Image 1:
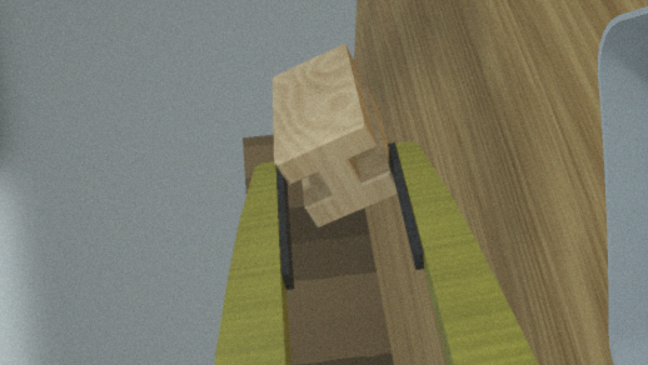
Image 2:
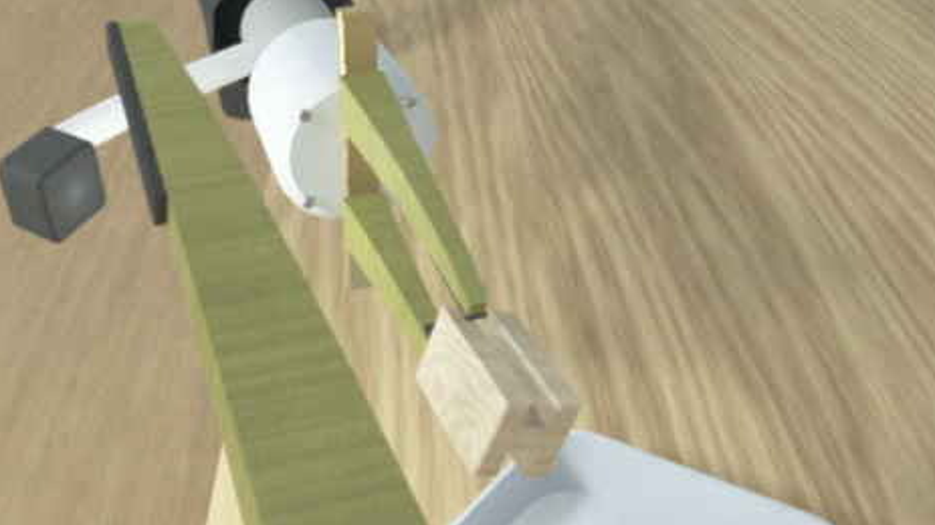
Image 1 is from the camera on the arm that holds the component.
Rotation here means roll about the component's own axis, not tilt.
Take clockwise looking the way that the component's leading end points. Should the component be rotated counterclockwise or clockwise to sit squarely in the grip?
Clockwise
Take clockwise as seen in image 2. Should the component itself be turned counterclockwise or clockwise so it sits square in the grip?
Counterclockwise
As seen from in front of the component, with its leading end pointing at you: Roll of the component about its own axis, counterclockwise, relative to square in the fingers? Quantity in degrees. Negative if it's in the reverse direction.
-18
